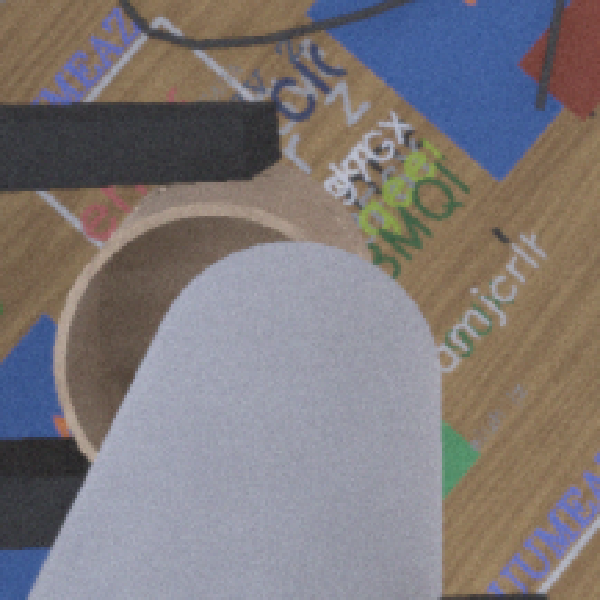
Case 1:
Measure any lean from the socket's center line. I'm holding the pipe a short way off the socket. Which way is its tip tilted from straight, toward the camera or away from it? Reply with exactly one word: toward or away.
toward
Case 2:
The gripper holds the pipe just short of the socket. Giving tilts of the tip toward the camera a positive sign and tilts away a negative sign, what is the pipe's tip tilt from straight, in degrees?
+6°
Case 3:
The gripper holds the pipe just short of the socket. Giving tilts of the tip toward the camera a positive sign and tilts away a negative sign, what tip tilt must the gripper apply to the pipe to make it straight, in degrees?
-6°
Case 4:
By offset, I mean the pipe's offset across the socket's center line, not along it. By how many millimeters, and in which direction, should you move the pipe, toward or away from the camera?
4.2 mm away from the camera
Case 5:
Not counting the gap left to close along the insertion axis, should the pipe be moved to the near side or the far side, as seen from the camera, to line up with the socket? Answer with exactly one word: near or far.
far
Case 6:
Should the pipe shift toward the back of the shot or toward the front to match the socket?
Toward the back
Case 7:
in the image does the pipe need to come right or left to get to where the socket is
left
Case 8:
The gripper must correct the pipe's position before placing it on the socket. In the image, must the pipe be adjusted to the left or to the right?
To the left
